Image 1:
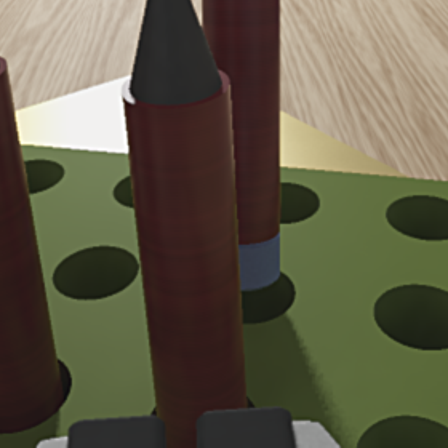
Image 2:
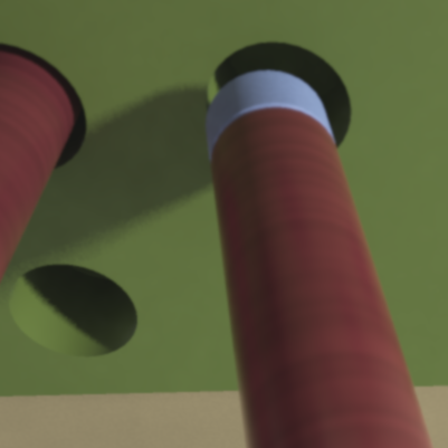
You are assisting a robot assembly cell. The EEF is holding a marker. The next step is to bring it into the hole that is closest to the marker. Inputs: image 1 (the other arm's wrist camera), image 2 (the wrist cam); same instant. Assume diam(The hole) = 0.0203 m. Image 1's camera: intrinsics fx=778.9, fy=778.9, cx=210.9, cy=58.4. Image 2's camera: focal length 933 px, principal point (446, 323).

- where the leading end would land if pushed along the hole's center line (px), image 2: (269, 103)
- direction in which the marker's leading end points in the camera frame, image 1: [0.01, 0.98, 0.20]
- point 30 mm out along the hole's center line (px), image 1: (244, 174)
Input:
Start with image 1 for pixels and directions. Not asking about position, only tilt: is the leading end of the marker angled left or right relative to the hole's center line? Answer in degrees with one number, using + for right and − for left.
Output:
-2
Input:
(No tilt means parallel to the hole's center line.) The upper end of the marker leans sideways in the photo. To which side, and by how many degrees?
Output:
Right, 2°
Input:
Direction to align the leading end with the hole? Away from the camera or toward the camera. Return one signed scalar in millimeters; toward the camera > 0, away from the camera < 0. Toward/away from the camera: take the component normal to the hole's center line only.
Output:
-1.0
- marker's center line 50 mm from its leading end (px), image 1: (241, 50)
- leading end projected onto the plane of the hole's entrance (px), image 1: (244, 295)
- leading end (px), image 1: (243, 275)
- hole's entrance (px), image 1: (249, 292)
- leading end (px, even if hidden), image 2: (266, 122)
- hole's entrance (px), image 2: (279, 109)
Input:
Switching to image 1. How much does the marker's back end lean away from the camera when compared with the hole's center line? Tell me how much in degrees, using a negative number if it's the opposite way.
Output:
11
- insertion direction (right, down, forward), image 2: [-0.06, -0.66, 0.74]
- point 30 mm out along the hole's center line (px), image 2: (260, 235)
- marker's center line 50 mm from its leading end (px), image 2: (321, 371)
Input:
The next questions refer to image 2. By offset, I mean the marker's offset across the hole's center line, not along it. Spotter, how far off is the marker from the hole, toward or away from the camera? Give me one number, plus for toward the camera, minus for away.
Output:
+0.7 mm
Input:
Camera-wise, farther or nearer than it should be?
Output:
Nearer
